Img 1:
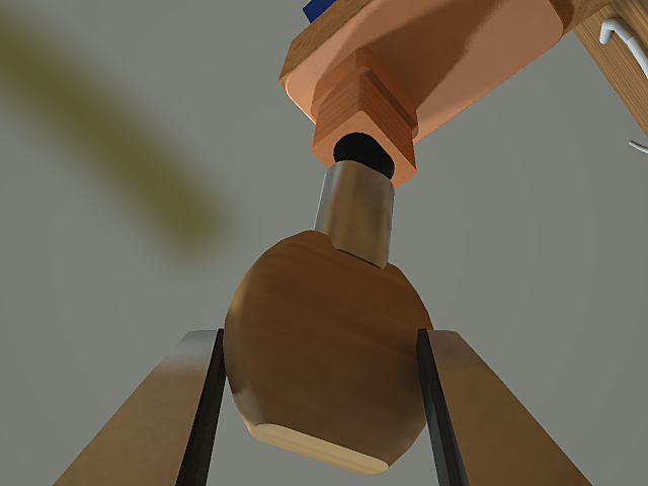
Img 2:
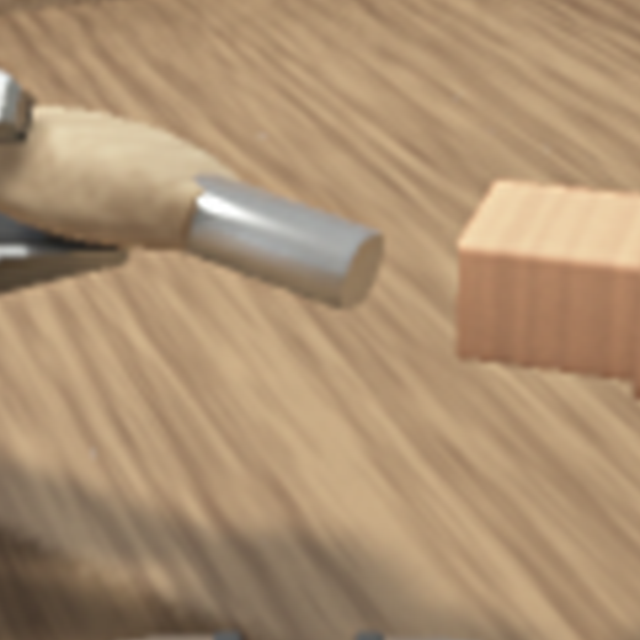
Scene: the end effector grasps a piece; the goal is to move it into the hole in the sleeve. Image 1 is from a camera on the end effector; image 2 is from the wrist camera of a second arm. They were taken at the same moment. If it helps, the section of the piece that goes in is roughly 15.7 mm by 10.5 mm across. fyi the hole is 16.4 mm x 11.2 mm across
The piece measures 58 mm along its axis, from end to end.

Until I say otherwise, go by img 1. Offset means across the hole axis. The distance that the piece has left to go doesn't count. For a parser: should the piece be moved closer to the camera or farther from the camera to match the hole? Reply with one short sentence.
It should be moved farther from the camera.
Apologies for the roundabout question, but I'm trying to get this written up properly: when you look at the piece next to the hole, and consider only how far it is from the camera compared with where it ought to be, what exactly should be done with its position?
Move it farther from the camera
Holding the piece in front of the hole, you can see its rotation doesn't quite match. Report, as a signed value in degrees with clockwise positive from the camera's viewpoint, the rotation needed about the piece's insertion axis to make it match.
+19.9 degrees
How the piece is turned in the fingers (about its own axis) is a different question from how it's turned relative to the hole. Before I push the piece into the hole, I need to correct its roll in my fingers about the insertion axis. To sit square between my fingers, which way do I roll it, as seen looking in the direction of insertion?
Counterclockwise
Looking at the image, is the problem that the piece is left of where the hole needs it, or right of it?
It's left of it.
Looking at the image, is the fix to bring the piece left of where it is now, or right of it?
The fix is to bring it right.
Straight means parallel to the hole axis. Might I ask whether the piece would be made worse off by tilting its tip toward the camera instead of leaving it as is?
Yes
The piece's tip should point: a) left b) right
a
